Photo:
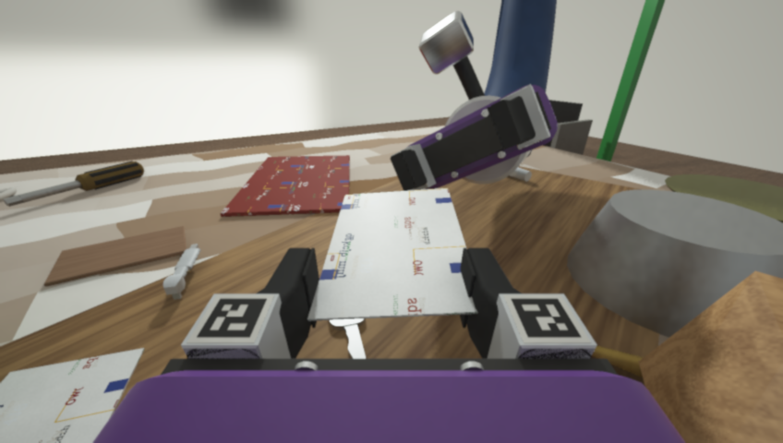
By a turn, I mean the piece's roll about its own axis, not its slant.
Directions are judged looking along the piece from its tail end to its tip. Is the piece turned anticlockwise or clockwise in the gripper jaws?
anticlockwise
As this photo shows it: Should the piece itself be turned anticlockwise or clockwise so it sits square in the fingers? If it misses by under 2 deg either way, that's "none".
clockwise
